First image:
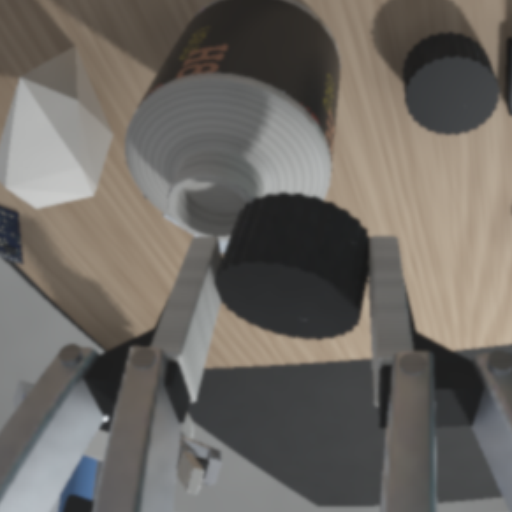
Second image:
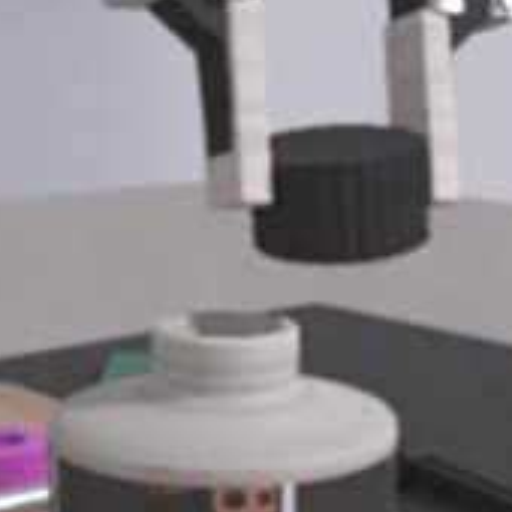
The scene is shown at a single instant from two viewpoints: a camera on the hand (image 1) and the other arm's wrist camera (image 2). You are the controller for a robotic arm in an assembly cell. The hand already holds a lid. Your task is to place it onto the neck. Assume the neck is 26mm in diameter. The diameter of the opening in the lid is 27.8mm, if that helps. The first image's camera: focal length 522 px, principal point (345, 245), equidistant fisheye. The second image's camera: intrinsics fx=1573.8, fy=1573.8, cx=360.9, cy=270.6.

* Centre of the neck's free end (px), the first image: (212, 211)
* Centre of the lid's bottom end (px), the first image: (303, 238)
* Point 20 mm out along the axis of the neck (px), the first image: (195, 269)
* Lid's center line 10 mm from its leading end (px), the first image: (294, 273)
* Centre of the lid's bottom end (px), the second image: (341, 239)
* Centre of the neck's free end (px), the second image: (225, 324)
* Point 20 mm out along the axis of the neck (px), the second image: (226, 213)
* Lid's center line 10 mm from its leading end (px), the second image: (338, 187)
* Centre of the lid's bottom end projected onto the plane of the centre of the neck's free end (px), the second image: (339, 307)
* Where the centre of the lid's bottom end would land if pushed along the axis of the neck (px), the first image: (308, 200)
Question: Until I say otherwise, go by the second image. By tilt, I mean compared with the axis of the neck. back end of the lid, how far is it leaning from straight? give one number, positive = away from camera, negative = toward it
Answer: -7.5°
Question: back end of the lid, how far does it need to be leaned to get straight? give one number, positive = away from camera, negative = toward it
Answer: +7.5°
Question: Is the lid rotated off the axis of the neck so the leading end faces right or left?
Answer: Right
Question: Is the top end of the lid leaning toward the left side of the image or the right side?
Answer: Left side
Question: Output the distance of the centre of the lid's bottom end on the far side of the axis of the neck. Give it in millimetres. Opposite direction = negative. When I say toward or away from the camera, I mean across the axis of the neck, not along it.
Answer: 17
